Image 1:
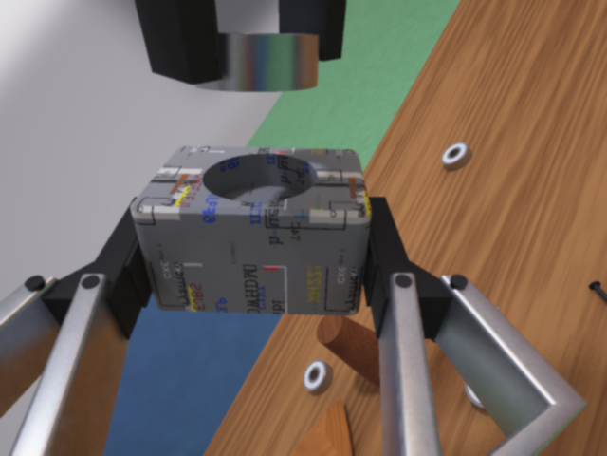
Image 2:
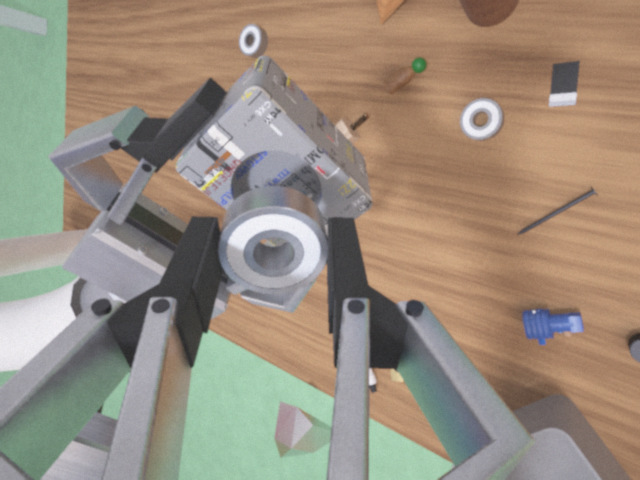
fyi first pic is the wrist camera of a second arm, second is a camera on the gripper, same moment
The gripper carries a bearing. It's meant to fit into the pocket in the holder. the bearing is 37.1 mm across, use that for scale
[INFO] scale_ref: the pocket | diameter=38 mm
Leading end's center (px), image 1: [255, 84]
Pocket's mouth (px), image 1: [260, 175]
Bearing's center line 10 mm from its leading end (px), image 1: [254, 47]
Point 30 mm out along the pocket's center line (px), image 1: [255, 80]
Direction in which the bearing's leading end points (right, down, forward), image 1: [-0.02, 0.90, 0.44]
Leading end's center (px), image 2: [274, 231]
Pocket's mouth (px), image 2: [276, 191]
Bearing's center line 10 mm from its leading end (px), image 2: [274, 247]
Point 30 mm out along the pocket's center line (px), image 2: [270, 237]
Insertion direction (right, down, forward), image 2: [-0.01, -0.65, 0.76]
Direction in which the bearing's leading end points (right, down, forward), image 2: [-0.09, -0.59, 0.80]
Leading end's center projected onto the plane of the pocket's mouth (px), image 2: [279, 187]
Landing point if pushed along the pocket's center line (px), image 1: [260, 172]

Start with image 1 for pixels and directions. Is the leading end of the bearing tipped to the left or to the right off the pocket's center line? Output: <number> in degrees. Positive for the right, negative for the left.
-1.1

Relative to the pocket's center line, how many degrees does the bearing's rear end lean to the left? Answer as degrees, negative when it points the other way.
-1.1

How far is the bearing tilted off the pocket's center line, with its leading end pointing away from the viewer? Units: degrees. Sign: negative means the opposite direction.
-6.2

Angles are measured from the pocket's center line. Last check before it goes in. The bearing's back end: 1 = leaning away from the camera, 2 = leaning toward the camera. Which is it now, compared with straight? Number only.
1

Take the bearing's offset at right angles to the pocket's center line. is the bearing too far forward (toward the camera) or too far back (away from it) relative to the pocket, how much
too far back, 2 mm

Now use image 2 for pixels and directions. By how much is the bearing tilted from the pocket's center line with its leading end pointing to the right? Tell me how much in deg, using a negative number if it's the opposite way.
-4.0
